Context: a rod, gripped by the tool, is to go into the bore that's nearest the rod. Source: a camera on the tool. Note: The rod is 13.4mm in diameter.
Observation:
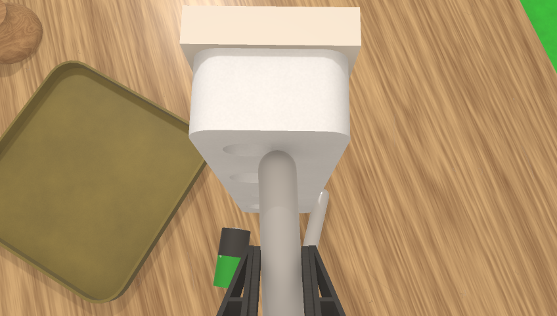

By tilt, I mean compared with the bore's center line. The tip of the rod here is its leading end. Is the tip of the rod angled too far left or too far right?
Too far left
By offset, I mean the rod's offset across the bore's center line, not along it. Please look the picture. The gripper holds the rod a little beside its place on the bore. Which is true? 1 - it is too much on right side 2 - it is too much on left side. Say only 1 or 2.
1
